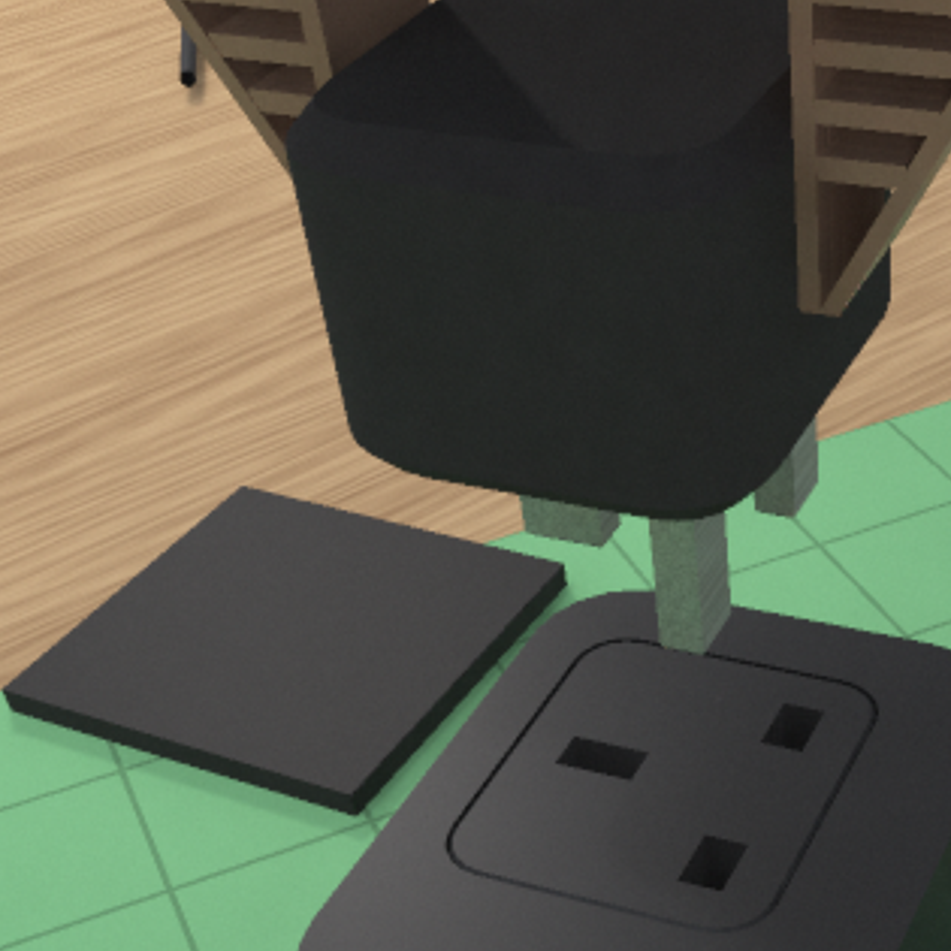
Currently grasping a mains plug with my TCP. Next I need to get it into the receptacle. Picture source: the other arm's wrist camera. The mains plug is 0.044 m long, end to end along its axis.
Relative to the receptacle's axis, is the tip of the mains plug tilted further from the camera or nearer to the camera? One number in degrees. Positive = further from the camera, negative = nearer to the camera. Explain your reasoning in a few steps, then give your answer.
Tip at (647, 546)
30 mm back along its center line: (614, 220)
If it were straight, that would be at (614, 220)
The difference has a component of 0.0 px nearer to the camera
At about 5.51 px/mm, that's 0.0 / 5.51 = 0.0 mm
Its back end leans asin(0.0 / 30) = 0° that way
Final answer: 0
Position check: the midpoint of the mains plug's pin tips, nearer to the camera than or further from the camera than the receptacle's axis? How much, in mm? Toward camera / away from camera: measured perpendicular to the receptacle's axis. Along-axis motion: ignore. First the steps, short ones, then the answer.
Tip at (647, 546), receptacle at (668, 772)
Gap along the axis ≈ 26.8 mm
Pushed straight in, it lands at (670, 771)
Its miss has a component of 0.8 px further from the camera
Scale that way ≈ 6.29 px/mm
Offset = 0.8 / 6.29 = 0.1 mm
Final answer: 0.1 mm further
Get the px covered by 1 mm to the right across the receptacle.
9.7
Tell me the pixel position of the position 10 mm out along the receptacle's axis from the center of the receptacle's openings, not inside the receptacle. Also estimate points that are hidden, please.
(660, 694)
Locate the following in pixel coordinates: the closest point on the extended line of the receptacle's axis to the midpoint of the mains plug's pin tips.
(645, 547)
